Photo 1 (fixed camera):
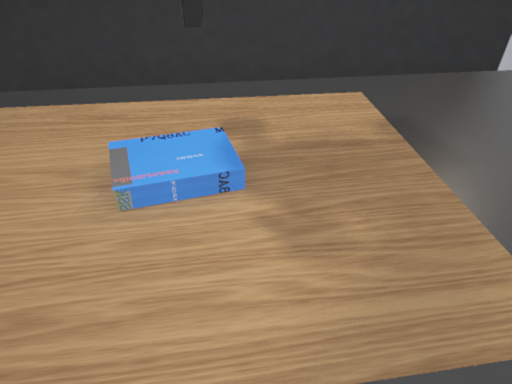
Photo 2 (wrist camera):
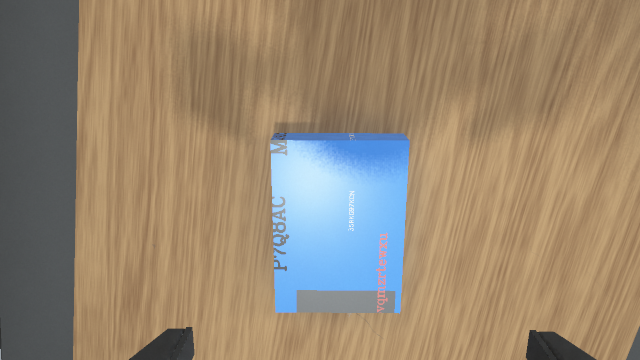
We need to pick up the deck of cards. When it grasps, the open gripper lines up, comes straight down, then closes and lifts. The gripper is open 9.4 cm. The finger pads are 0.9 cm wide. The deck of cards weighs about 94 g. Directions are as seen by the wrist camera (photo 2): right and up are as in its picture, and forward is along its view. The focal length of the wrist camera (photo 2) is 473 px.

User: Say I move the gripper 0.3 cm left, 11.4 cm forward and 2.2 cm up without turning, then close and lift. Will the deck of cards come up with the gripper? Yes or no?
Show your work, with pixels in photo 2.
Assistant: Open fingertips: [245, 225] and [425, 226]
Their height above the table: 1.0 cm
Way in: clear.
The fingers overlap it by 0.8 cm from their tips.
Width at the pads: 6.6 cm
Once gripped, the pads press on it head-on.
Weight: about 94 g
Center of mass: [338, 224], 0.0 cm horizontally from the middle of where it's gripped
The pads can hold that.
Answer: Yes

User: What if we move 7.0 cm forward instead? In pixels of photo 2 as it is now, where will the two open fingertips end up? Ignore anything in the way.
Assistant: [237, 284] and [455, 286]

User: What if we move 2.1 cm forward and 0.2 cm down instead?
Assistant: [211, 323] and [498, 326]

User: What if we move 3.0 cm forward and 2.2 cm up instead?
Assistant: [217, 246] and [488, 248]

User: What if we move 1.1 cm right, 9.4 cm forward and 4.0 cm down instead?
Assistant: [268, 355] and [463, 357]

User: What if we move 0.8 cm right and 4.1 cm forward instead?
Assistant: [245, 302] and [500, 304]

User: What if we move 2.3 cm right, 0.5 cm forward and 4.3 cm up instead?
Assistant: [275, 187] and [596, 189]

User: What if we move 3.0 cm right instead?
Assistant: [301, 340] and [635, 343]
